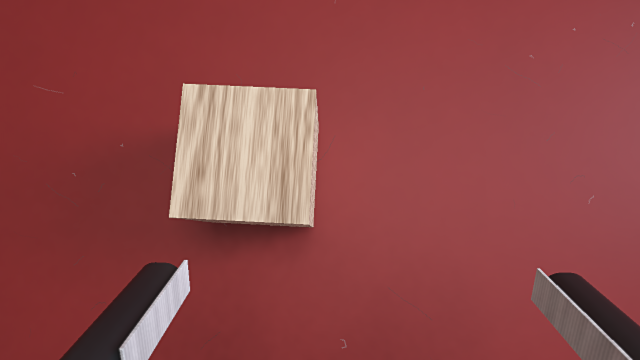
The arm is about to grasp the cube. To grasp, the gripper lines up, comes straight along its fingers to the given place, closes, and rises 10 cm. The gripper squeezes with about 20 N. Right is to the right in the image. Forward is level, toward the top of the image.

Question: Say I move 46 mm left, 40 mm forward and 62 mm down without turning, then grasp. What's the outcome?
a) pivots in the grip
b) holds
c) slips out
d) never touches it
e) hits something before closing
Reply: b

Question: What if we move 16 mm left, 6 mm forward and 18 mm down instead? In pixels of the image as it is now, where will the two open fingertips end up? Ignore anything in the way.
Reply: (161, 250) and (455, 257)

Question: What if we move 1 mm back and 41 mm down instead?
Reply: (225, 267) and (477, 273)

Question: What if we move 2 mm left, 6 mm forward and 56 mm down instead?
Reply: (229, 247) and (457, 253)

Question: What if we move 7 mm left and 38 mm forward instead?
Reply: (170, 144) and (498, 151)
